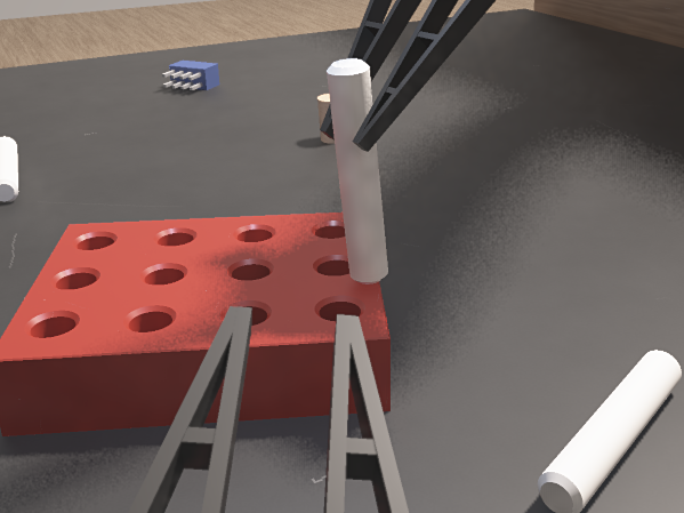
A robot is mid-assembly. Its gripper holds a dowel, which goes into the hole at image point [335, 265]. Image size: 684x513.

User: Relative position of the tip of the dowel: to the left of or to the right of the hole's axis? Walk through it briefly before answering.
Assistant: Bottom at [369, 277], hole at [335, 265]
Gap along the axis ≈ 1.7 mm
Pushed straight in, it lands at [369, 281]
Its miss has a component of 33.4 px right
Scale that way ≈ 2.72 px/mm
Offset = 33.4 / 2.72 = 12.3 mm
Answer: Right
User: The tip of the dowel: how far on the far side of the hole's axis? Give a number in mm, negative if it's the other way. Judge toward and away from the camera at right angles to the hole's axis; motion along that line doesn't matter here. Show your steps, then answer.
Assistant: Bottom at [369, 277], hole at [335, 265]
Gap along the axis ≈ 1.7 mm
Pushed straight in, it lands at [369, 281]
Its miss has a component of 16.9 px to the near side
Scale that way ≈ 1.28 px/mm
Offset = 16.9 / 1.28 = 13.2 mm
Answer: -13.2
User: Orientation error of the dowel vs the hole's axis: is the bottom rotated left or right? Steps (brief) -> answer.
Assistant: Bottom at [369, 277]
50 mm back along its center line: [356, 148]
If it were straight, that would be at [367, 145]
The difference has a component of 11.6 px left
At about 2.97 px/mm, that's 11.6 / 2.97 = 3.9 mm
Its upper end leans asin(3.9 / 50) = 4° that way, so its bottom points right
Answer: Right
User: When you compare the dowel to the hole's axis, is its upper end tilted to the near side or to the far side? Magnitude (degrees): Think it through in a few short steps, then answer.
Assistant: Bottom at [369, 277]
50 mm back along its center line: [356, 148]
If it were straight, that would be at [367, 145]
The difference has a component of 1.7 px to the near side
At about 0.99 px/mm, that's 1.7 / 0.99 = 1.7 mm
Its upper end leans asin(1.7 / 50) = 2° that way, so its bottom points to the far side
Answer: Near side, 2°
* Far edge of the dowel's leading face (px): [369, 270]
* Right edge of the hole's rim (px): [354, 264]
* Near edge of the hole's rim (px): [335, 274]
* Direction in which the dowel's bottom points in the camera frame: [0.08, 0.91, 0.41]
